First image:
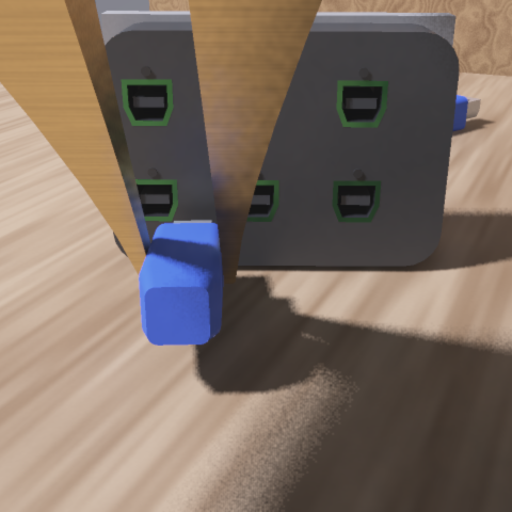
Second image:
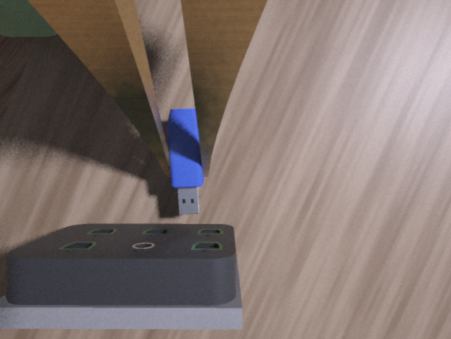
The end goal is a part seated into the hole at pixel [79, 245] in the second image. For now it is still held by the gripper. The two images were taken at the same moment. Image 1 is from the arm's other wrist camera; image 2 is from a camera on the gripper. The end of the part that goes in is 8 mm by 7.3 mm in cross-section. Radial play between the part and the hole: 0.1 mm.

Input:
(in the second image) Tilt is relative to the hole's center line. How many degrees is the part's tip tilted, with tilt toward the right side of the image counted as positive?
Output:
4°
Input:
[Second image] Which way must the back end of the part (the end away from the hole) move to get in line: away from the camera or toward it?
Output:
Away from the camera
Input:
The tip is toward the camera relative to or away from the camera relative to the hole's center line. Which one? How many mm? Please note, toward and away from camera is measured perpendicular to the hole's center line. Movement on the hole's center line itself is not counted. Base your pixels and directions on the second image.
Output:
away, 17 mm
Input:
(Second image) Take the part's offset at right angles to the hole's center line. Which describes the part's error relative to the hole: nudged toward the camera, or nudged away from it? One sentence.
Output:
It's nudged away from the camera.
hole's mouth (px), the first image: (361, 104)
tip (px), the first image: (193, 236)
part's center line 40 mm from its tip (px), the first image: (179, 307)
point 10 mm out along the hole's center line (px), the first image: (367, 115)
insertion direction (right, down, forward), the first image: [0.00, -0.41, 0.91]
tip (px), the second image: (189, 211)
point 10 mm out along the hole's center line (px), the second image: (79, 216)
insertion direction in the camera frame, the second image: [0.00, 1.00, 0.02]
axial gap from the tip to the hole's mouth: 7 mm
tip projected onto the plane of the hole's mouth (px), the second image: (189, 228)
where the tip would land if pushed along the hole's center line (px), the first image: (196, 224)
